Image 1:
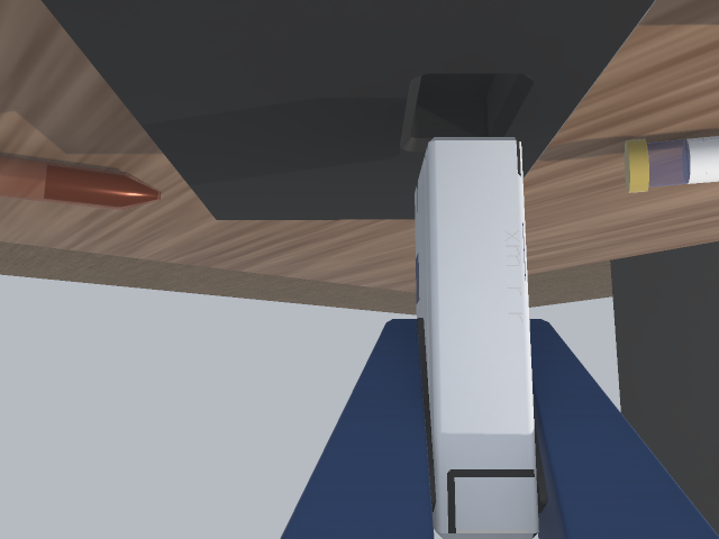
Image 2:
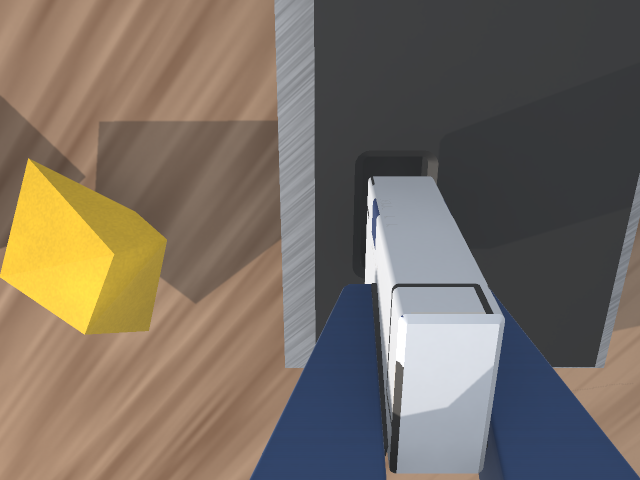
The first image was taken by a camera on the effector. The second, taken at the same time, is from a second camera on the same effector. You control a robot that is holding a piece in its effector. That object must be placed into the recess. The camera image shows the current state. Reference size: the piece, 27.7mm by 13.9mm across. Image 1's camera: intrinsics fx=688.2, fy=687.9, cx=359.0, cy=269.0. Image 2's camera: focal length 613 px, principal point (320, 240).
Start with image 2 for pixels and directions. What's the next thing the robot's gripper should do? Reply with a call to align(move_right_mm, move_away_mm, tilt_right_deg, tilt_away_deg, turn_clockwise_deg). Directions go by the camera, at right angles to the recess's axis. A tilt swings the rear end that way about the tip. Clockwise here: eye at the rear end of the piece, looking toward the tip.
align(0.2, -0.3, 0, 0, 0)
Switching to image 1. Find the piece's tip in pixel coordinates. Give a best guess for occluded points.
(461, 165)
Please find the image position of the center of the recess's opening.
(459, 117)
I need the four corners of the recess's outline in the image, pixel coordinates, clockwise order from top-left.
(423, 79), (522, 79), (487, 147), (409, 148)
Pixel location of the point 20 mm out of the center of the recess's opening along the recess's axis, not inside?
(462, 231)
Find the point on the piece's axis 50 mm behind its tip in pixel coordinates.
(470, 473)
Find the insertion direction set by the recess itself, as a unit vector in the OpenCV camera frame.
[0.00, -0.98, 0.19]
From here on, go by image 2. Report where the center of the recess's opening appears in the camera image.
(393, 217)
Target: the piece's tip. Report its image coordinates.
(397, 234)
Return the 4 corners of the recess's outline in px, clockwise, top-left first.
(364, 159), (430, 159), (421, 271), (360, 271)
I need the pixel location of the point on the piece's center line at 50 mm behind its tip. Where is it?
(435, 371)
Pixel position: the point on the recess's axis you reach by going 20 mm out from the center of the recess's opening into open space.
(404, 255)
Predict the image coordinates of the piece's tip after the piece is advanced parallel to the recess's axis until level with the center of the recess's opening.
(393, 219)
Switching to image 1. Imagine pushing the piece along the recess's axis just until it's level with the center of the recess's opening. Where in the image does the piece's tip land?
(460, 117)
